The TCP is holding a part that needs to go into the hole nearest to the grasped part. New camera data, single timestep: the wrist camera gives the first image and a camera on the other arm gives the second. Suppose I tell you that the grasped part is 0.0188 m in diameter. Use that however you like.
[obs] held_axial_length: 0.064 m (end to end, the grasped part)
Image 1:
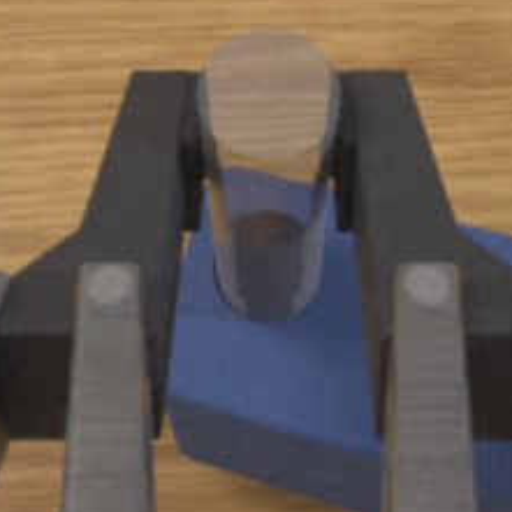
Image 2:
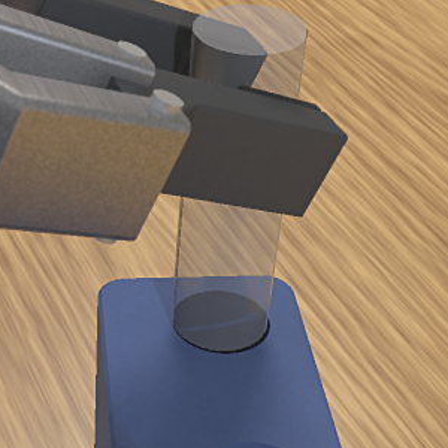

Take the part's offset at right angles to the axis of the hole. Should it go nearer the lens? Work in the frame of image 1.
No
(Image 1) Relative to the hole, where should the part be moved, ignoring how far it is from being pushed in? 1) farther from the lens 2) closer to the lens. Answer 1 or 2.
1
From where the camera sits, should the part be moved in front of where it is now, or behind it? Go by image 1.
behind
